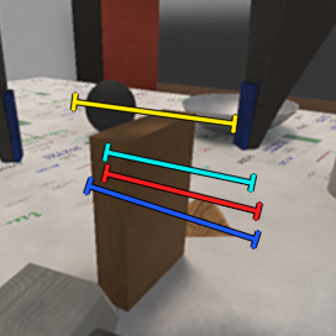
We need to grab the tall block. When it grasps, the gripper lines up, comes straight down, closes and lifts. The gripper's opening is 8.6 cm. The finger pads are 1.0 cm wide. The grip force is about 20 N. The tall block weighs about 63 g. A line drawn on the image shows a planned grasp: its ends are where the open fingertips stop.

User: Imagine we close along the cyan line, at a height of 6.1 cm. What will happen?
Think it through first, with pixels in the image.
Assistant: Open fingertips: [106, 152] and [252, 182]
Way in: clear.
The fingers overlap it by 2.6 cm from their tips.
Width at the pads: 1.8 cm
Once gripped, the pads press on it head-on.
Weight: about 63 g
Center of mass: [146, 207], 1.9 cm horizontally from the middle of where it's gripped
The pads can hold that.
Answer: It's held firmly, and lifts cleanly.
